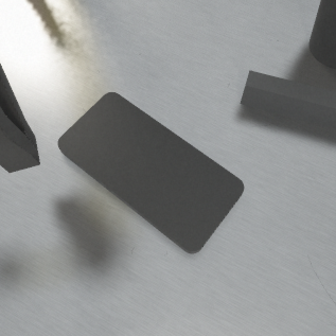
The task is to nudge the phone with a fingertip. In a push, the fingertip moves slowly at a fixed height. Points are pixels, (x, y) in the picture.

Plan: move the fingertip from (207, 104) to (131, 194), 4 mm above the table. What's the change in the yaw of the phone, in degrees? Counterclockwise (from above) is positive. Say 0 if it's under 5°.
-35
